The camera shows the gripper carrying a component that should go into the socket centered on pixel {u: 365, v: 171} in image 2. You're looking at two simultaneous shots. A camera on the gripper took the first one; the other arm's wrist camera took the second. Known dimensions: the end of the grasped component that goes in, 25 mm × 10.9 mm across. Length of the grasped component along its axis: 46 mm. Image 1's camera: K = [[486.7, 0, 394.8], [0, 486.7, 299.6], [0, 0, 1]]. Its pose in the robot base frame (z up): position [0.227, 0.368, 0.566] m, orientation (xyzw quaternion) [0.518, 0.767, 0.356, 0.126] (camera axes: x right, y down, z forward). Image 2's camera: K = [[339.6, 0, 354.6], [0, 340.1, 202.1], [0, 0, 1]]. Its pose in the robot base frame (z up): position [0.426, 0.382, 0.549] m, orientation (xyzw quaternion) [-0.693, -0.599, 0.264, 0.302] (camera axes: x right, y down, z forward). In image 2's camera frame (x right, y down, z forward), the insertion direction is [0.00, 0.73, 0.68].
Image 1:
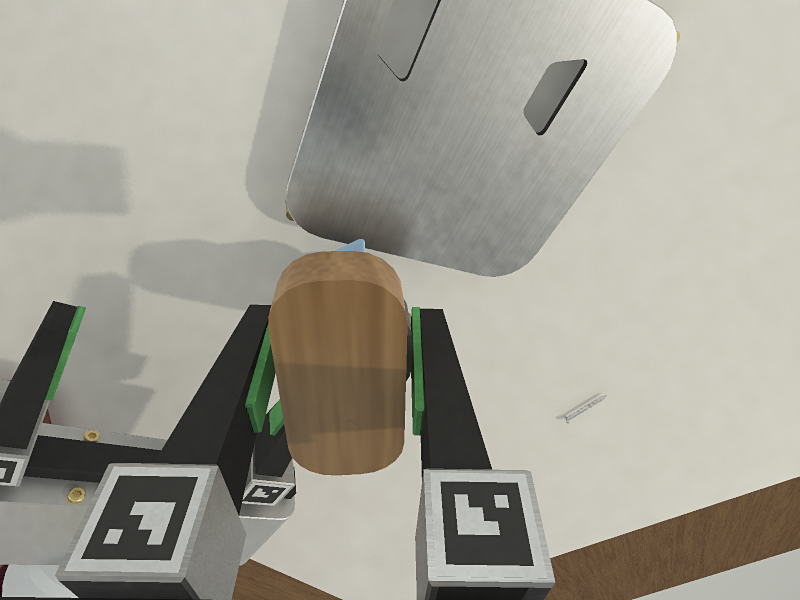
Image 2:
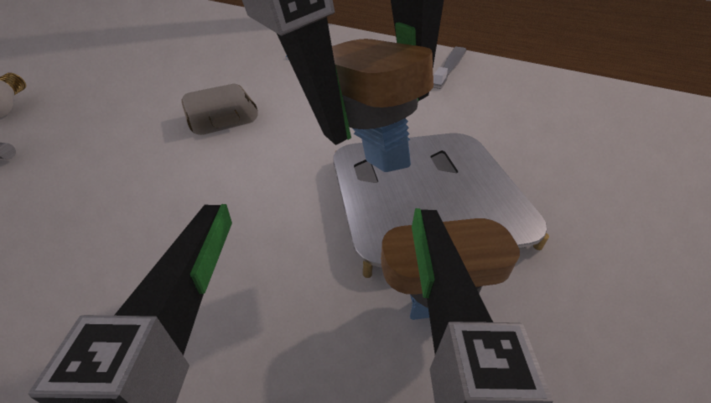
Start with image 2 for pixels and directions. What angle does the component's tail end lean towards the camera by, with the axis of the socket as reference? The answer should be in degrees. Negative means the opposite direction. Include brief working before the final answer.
If it were straight, the component would be seen about 54° from end-on
It's seen about 59° from end-on
Its tail end leans 59 - 54 = 5° further from the camera, so its leading end points nearer to the camera
=> -5

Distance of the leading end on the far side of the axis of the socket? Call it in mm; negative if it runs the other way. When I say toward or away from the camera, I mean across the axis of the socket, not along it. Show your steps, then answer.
Image 2: leading end at (384, 161), socket at (365, 171)
Image 1: leading end at (346, 277), socket at (405, 30)
Let g be the gap along the axis, d the offset away from image 2's camera, and s the offset to the right in image 2
s ≈ 10.2 mm
In image 2 it looks 4.5 mm out along the axis: 0.79 g + 0.61 d - 0.02 s = 4.5
In image 1 it looks -50.3 mm across the axis (right is positive): 0.96 d + 0.27 s = -50.3
Solving: g = 48.6 mm, d = -55.3 mm
=> -55.3

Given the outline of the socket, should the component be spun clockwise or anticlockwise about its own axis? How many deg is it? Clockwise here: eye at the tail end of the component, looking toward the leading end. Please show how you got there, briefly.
Across its leading end, its midline runs from (375, 166) to (393, 156)
Matched to the socket, that would run from (373, 164) to (395, 158)
So it's rolled about 22° anticlockwise
=> clockwise, 22°

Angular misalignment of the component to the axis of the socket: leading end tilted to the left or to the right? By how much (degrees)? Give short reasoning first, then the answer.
Leading end at (384, 161)
30 mm back along its center line: (373, 96)
If it were straight, that would be at (388, 97)
The difference has a component of 15.0 px to the left
At about 2.59 px/mm, that's 15.0 / 2.59 = 5.8 mm
Its tail end leans asin(5.8 / 30) = 11° that way, so its leading end points to the right
=> right, 11°
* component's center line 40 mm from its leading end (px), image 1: (343, 371)
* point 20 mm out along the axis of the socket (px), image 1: (420, 52)
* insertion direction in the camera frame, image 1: [-0.18, -0.68, 0.71]
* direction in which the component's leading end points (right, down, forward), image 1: [-0.07, -0.55, 0.84]
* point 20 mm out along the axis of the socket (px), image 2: (365, 145)
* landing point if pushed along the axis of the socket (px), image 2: (379, 234)
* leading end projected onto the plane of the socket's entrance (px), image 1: (332, 190)

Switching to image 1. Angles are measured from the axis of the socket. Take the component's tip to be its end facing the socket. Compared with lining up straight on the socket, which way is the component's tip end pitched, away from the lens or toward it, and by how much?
Away from the lens, 12°
